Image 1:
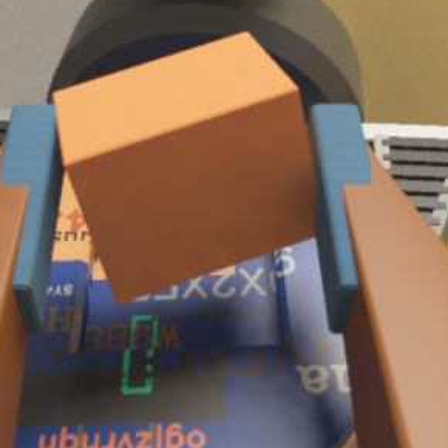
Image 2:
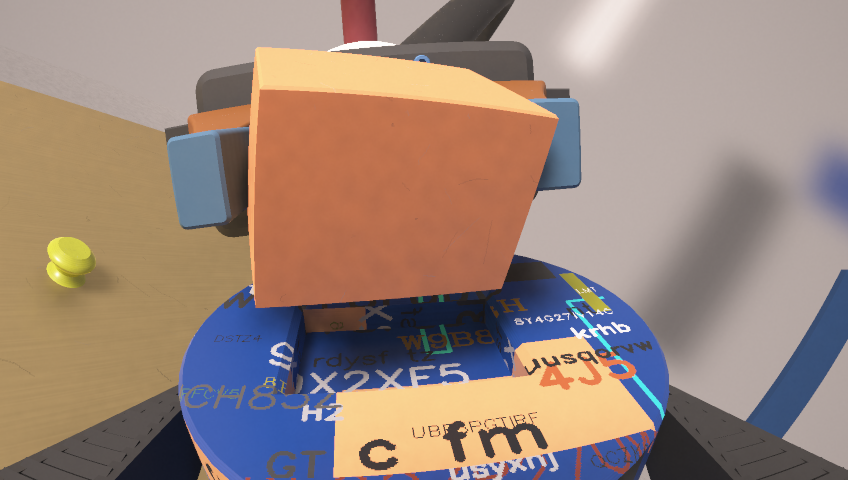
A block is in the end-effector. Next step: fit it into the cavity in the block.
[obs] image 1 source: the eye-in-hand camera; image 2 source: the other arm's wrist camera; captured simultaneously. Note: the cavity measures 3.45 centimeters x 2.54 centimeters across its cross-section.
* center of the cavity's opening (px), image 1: [180, 280]
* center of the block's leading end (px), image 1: [203, 226]
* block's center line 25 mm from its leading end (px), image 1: [166, 94]
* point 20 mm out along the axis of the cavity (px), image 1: [171, 205]
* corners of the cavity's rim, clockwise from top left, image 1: [91, 229], [271, 222], [284, 340], [76, 347]
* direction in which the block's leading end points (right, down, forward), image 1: [0.24, 0.85, 0.47]
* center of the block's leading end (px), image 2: [364, 247]
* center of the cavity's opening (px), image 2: [400, 334]
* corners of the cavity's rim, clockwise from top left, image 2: [302, 303], [485, 293], [530, 370], [282, 388]
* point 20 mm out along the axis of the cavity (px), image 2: [397, 213]
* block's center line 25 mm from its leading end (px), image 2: [393, 77]
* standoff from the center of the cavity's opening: 15 mm
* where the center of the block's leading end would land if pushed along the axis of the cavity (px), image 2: [370, 335]
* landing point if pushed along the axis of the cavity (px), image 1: [207, 281]

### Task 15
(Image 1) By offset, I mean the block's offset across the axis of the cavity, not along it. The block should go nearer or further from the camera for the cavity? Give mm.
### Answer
Further, 1 mm.

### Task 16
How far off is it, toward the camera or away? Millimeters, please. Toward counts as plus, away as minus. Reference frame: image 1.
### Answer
+1 mm

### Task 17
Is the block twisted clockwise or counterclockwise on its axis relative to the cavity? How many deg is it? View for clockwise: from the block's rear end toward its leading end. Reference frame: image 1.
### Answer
counterclockwise, 15°

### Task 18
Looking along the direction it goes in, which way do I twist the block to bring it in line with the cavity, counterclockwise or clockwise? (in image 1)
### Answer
Twist it 15° clockwise.

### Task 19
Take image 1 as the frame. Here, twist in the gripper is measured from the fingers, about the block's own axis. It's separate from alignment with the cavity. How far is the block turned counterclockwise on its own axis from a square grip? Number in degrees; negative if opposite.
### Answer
+13

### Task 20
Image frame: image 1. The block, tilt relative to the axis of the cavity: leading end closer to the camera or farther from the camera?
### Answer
closer

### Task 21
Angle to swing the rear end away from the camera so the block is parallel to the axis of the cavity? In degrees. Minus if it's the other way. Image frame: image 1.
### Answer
-13

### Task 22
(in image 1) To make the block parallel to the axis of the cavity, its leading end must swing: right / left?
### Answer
left

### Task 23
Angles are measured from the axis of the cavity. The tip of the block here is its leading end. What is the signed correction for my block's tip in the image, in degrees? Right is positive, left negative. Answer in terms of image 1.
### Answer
-9°

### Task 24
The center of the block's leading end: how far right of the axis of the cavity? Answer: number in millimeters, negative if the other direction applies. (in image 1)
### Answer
+5

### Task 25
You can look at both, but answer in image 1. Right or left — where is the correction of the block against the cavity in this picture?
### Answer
Left
